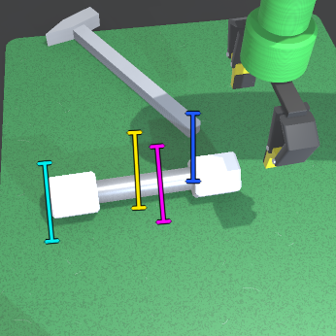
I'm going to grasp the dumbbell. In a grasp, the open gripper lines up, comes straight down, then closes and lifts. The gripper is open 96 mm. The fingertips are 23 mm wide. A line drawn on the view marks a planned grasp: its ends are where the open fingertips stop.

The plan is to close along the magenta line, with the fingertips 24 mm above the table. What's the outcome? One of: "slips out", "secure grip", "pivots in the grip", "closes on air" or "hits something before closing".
slips out
